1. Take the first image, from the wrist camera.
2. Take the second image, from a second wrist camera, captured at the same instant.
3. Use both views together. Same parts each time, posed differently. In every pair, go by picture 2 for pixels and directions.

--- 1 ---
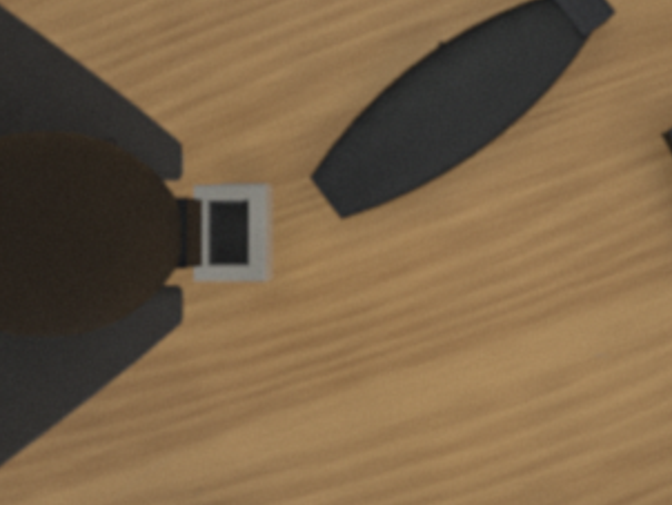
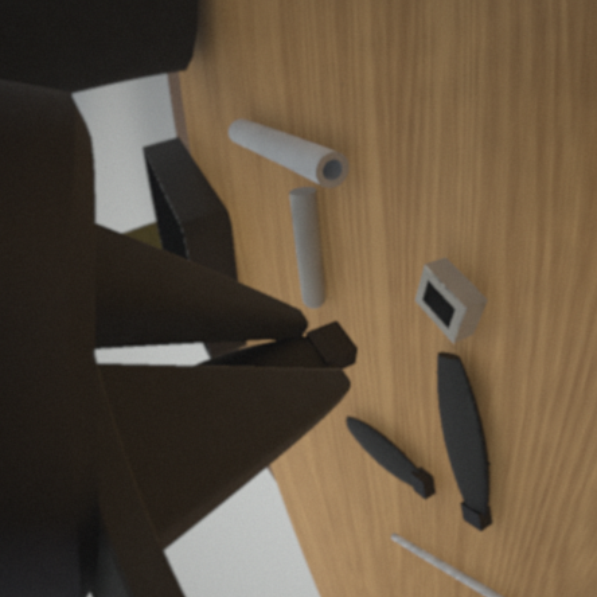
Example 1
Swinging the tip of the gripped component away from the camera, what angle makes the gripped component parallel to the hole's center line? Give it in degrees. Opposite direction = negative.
0
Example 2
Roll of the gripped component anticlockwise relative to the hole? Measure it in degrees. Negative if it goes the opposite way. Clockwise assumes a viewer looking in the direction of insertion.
0
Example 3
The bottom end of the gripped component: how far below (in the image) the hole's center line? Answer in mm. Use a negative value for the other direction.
0.0
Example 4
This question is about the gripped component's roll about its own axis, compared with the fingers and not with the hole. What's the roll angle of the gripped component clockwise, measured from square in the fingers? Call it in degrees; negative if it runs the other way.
0
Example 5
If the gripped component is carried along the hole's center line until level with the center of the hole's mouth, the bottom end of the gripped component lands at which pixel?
(438, 304)

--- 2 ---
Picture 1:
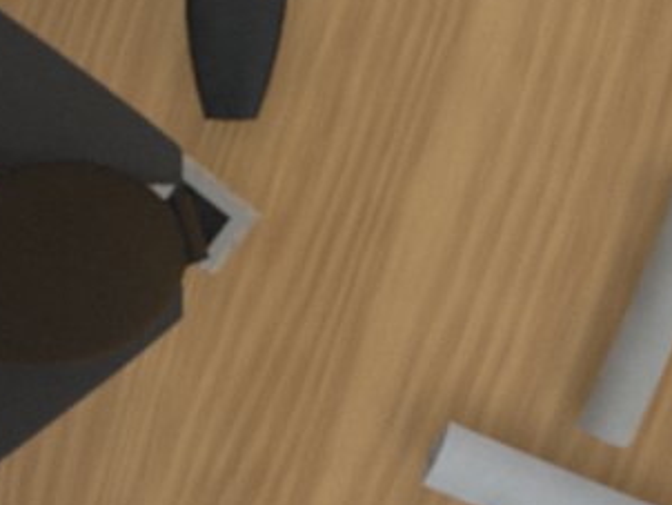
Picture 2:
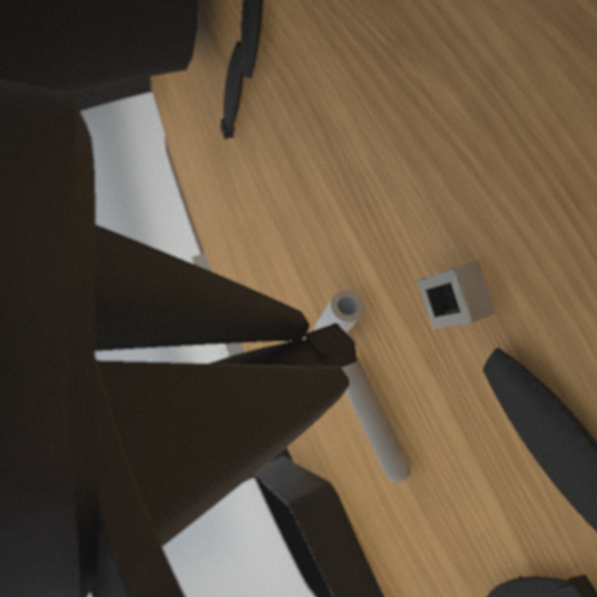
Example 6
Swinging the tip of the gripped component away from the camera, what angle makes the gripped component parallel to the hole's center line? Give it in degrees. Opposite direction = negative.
3
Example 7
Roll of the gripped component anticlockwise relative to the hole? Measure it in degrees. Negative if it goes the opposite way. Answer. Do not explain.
-34
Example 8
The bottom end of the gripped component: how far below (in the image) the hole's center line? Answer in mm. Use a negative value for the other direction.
1.3
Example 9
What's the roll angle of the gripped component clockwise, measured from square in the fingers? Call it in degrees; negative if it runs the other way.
-17
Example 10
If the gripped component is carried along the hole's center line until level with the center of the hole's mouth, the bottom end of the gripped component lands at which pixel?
(431, 309)
